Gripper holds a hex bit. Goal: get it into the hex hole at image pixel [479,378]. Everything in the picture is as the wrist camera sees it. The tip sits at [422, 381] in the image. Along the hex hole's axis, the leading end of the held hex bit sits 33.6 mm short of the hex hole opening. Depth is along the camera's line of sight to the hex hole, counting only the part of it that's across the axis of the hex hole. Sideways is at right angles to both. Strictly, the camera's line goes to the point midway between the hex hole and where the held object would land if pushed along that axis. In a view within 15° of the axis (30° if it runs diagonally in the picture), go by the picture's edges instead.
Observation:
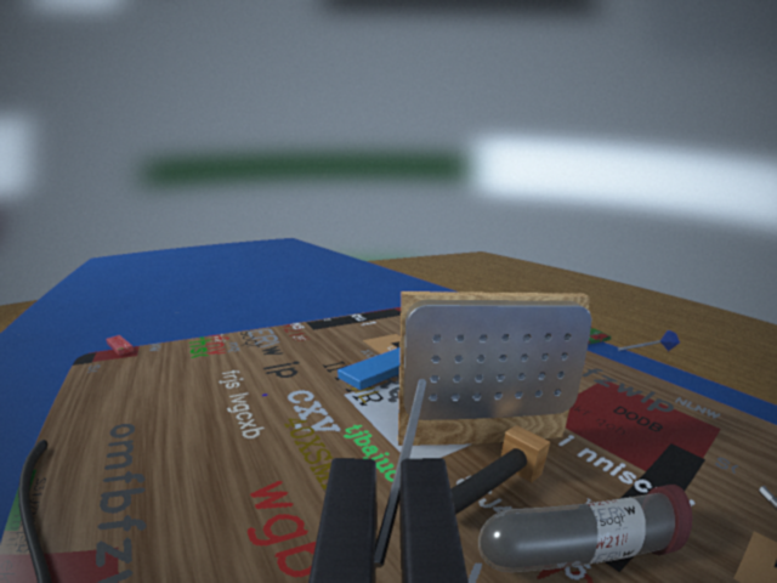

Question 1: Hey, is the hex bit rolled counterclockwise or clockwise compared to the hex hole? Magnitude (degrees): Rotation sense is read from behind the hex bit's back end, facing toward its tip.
Unclear from this view: somewhere between 37° clockwise and 17° counterclockwise. A closer look or another angle would help.
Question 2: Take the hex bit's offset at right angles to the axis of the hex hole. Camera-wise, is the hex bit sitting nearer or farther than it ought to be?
nearer
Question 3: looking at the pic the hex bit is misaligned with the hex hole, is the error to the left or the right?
to the left
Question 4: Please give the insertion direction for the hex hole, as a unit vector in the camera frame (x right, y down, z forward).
[0.00, -0.25, 0.97]
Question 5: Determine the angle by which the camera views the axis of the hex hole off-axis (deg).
30°
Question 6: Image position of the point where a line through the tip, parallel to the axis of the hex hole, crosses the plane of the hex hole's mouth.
[416, 348]
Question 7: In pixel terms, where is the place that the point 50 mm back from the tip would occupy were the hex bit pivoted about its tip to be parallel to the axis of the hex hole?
[436, 464]
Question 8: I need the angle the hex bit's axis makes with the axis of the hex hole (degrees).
11°
